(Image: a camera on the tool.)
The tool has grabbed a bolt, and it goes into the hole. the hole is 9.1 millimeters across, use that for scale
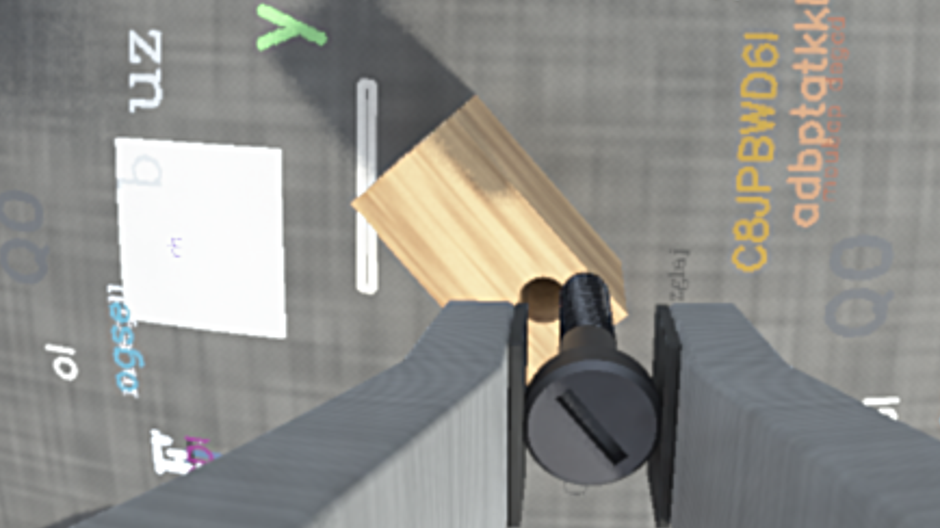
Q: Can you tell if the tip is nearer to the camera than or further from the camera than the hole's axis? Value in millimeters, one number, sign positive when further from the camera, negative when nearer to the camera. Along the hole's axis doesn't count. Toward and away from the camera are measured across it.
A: -8.2

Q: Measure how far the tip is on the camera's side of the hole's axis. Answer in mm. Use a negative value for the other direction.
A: +8.2
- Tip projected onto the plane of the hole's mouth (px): [585, 260]
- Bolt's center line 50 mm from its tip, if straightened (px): [582, 438]
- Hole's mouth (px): [543, 300]

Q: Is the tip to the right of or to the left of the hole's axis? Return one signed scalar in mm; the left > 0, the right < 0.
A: -6.8
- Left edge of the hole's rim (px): [518, 298]

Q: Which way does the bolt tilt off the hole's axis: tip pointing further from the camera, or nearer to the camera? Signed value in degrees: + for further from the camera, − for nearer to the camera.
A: +2

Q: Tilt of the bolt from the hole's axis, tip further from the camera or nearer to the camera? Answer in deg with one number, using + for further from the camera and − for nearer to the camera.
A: +2
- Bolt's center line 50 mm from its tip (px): [592, 426]
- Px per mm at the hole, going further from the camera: 5.2
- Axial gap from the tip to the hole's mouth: 19.5 mm
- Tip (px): [584, 294]
